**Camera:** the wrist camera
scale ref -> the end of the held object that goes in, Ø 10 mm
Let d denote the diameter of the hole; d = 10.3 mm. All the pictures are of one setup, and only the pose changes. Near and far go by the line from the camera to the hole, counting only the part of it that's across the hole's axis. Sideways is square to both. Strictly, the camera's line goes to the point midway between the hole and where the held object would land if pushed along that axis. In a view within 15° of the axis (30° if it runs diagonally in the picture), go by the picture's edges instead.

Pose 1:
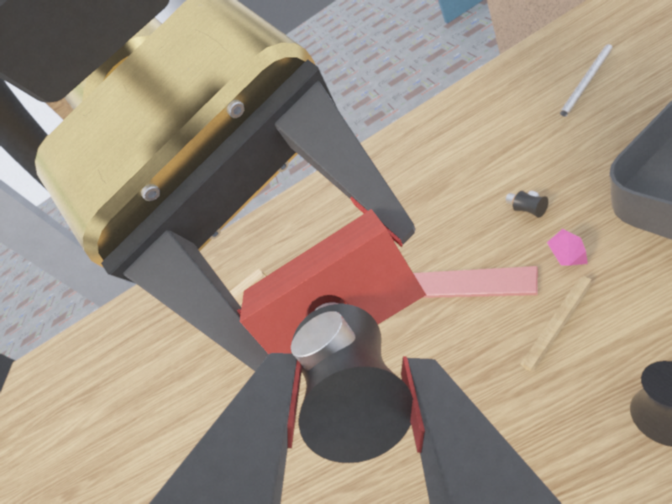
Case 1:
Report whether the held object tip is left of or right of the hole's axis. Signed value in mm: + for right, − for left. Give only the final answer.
0.1
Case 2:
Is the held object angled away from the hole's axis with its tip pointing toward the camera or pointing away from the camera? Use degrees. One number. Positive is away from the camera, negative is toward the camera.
2.8
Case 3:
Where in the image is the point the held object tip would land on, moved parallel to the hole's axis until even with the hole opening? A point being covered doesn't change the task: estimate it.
[328, 314]
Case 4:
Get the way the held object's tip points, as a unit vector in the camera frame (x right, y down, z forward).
[-0.15, -0.33, 0.93]

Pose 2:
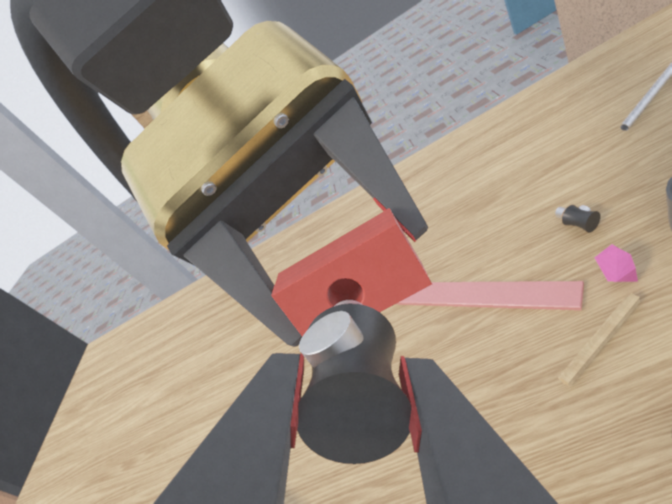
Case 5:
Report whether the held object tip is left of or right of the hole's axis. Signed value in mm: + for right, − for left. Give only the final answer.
0.6
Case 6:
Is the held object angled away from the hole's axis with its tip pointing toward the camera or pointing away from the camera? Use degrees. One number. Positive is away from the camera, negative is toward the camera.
-0.6
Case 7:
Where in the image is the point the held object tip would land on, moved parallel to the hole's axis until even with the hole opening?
[347, 281]
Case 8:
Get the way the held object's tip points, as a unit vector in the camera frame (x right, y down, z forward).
[0.01, -0.37, 0.93]

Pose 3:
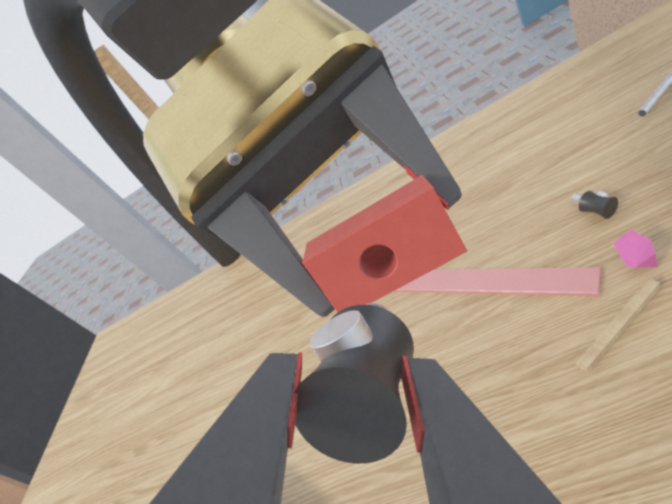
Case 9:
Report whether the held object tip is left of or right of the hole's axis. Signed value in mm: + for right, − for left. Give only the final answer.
-3.6
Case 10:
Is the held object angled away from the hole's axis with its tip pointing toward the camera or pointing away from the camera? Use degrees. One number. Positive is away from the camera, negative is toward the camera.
4.1
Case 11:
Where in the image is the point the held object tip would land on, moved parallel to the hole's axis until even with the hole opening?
[368, 281]
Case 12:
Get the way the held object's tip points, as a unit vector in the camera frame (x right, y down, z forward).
[0.22, -0.34, 0.92]

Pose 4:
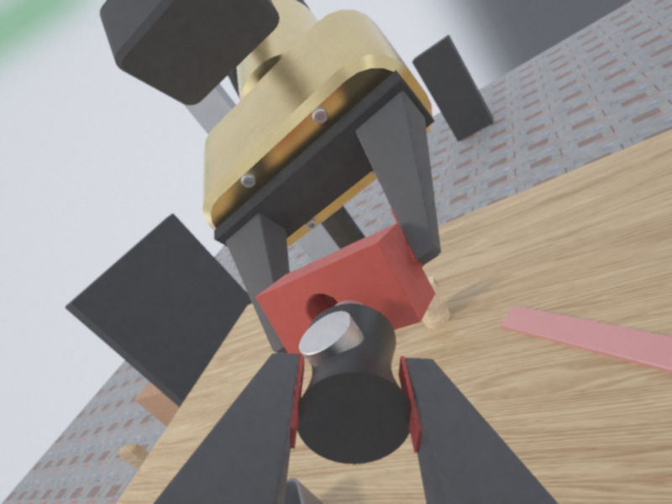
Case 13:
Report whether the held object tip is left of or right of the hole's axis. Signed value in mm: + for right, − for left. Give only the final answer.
5.4
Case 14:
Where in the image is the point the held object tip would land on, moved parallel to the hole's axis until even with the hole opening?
[355, 310]
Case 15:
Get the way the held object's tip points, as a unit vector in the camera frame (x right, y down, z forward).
[0.01, -0.37, 0.93]

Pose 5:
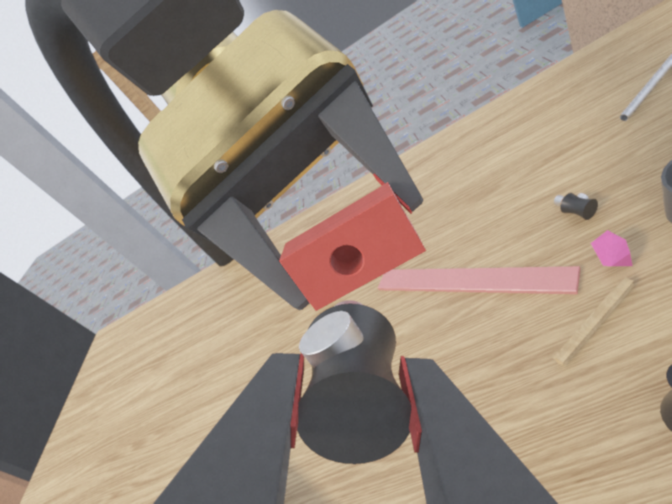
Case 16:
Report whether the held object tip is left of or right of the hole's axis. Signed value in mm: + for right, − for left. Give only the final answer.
0.0
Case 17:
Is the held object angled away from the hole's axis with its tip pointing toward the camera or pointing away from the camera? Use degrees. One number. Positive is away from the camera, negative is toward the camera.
0.0
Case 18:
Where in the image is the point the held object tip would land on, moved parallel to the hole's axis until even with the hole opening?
[346, 260]
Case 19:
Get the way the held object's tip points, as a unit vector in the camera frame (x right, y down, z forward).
[0.01, -0.37, 0.93]

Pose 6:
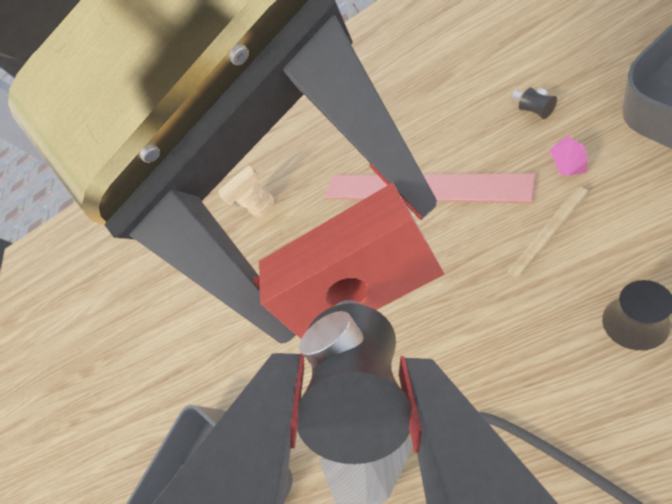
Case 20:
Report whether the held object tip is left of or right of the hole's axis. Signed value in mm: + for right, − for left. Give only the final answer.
-1.1
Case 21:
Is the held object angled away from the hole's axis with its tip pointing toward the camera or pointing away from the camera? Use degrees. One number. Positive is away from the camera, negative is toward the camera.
19.6
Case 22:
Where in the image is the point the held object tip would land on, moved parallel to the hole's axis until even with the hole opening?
[344, 299]
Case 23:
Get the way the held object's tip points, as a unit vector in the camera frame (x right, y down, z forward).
[0.01, -0.37, 0.93]

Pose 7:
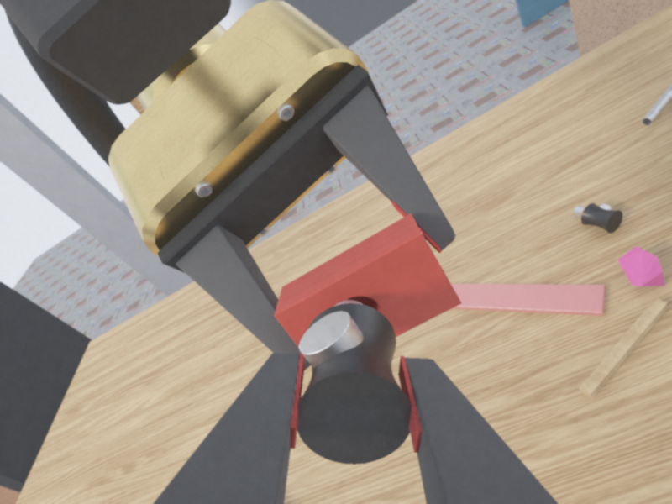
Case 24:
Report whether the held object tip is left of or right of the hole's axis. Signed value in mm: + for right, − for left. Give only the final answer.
-2.6
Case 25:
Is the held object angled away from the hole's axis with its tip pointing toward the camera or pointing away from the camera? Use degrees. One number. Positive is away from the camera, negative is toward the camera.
0.0
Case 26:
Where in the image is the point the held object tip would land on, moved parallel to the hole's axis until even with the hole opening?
[349, 310]
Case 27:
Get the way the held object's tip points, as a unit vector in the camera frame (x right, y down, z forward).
[0.01, -0.37, 0.93]

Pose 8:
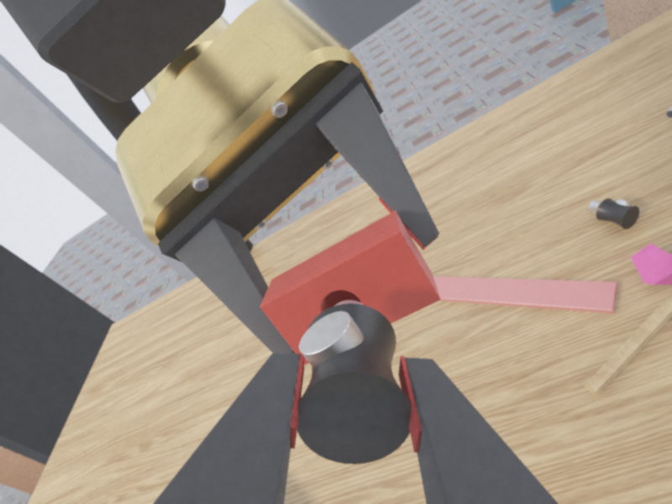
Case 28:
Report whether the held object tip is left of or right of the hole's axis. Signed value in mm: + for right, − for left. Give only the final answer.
2.0
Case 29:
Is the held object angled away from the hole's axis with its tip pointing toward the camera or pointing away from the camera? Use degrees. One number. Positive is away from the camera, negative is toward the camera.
1.6
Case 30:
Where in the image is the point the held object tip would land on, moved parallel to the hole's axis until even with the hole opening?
[350, 302]
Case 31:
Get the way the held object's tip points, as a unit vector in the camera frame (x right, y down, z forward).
[0.01, -0.37, 0.93]
